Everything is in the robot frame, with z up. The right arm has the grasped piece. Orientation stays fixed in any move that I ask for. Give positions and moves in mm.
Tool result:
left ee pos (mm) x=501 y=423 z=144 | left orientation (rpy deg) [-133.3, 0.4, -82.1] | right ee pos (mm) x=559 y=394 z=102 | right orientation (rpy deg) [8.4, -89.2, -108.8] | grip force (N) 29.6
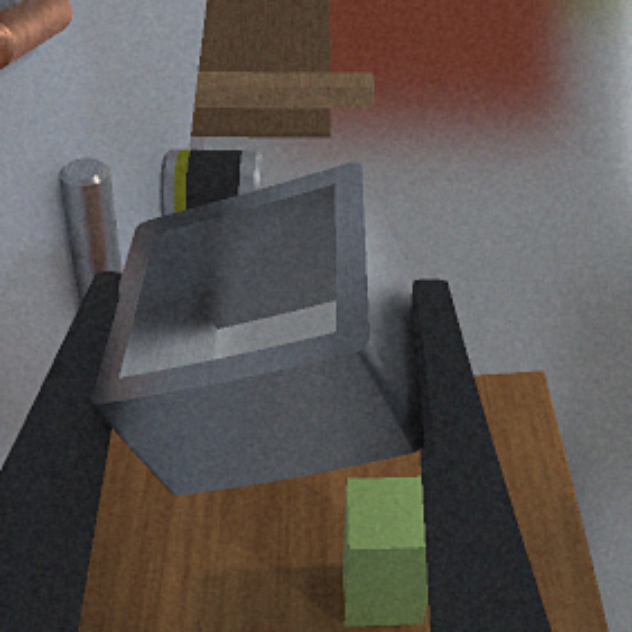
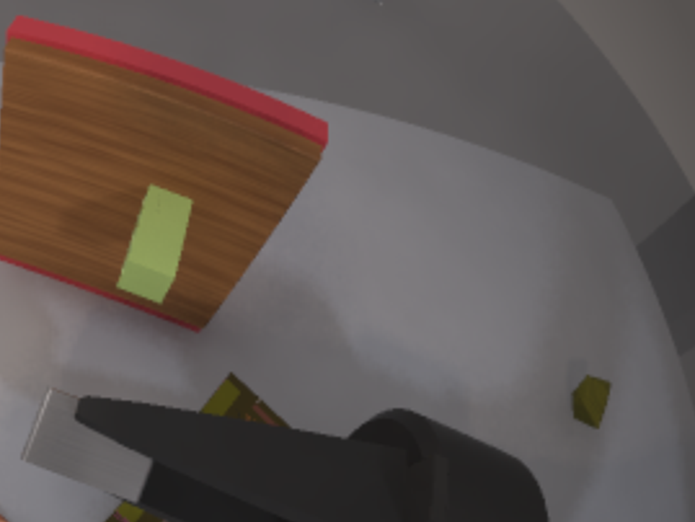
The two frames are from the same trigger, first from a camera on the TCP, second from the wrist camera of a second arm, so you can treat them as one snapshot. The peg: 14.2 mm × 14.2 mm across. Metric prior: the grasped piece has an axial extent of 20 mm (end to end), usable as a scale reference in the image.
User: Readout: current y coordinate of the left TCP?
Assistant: 423 mm
